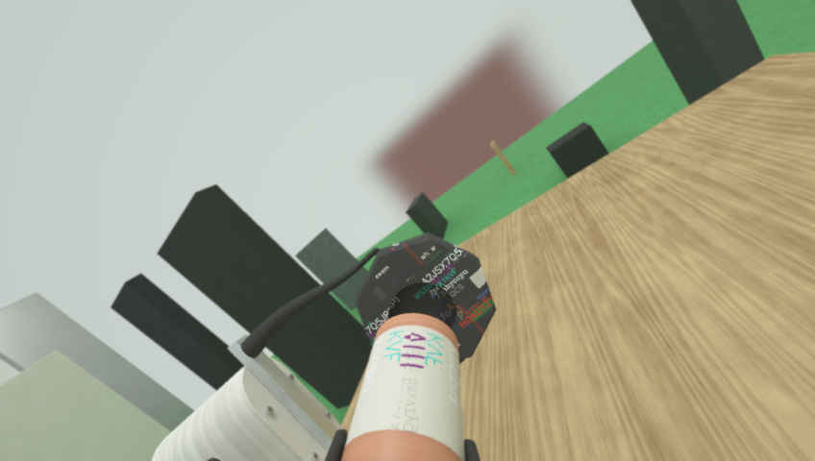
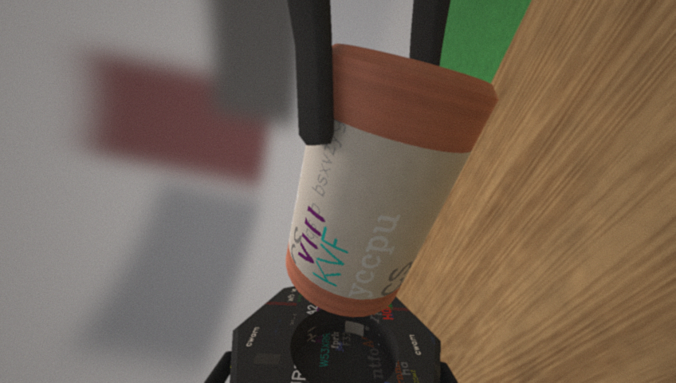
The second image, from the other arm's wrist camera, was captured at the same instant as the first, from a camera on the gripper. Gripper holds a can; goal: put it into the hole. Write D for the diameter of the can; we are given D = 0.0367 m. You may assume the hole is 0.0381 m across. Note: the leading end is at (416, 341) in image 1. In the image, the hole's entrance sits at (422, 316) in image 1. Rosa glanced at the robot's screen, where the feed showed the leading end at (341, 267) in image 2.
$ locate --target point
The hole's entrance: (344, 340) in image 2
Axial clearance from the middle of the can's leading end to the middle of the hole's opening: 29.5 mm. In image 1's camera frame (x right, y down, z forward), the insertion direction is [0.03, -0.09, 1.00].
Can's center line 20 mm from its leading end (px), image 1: (412, 382)
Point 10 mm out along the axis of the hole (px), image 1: (422, 323)
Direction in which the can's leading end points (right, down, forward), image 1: [0.11, -0.43, 0.89]
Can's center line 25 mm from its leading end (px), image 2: (363, 203)
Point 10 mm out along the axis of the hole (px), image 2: (345, 315)
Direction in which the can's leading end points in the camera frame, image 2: [-0.23, 0.86, 0.46]
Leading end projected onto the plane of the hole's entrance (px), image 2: (338, 346)
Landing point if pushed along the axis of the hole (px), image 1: (416, 316)

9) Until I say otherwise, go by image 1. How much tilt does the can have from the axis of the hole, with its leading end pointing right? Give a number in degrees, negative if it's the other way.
5.5

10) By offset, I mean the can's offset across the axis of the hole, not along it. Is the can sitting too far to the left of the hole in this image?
Yes

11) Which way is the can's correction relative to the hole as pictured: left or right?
Right

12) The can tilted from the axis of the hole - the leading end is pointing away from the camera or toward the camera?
Toward

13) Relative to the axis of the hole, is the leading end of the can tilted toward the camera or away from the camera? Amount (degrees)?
20.7° toward

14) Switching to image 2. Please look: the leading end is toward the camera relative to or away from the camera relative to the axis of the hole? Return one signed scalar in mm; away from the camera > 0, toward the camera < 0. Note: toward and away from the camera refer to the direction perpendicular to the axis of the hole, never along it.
-3

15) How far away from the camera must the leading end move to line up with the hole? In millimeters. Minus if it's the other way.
3
